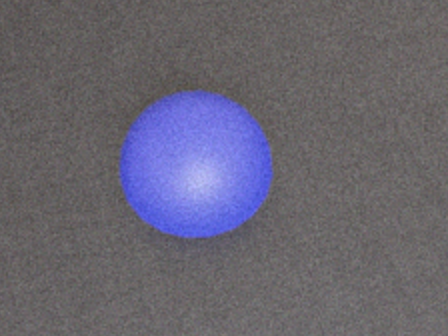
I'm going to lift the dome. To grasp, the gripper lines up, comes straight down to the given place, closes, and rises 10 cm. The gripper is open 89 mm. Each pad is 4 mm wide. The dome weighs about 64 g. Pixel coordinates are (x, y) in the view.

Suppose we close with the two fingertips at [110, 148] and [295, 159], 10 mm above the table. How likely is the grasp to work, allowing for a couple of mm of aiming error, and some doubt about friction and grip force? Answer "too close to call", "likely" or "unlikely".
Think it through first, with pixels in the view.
Way in: clear.
The fingers overlap it by 27 mm from their tips.
Width at the pads: 70 mm
Once gripped, the pads press on it about 15° from head-on.
Weight: about 64 g
Center of mass: [194, 153], 3 mm horizontally from the middle of where it's gripped
The pads can hold that.
Answer: likely
